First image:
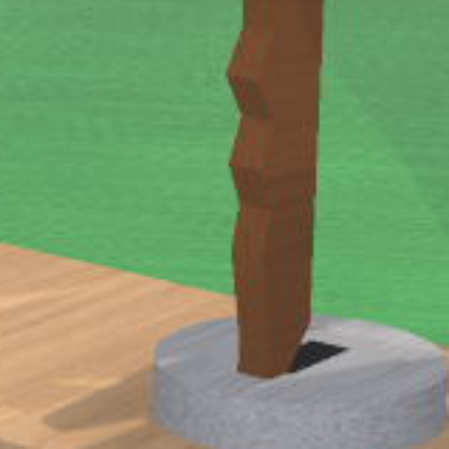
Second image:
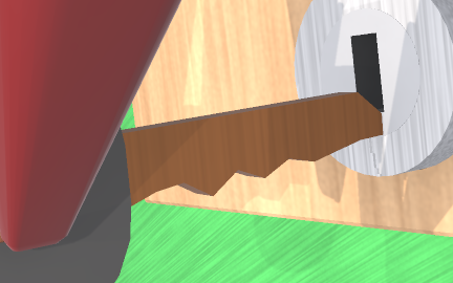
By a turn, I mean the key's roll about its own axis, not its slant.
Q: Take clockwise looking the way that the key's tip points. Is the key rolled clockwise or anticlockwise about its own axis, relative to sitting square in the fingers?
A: anticlockwise
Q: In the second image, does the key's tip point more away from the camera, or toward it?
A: away
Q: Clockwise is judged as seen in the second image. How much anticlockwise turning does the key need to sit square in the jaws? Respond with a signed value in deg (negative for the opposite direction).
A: -17
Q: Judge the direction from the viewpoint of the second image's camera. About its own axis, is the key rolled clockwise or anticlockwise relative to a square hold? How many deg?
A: 17° anticlockwise
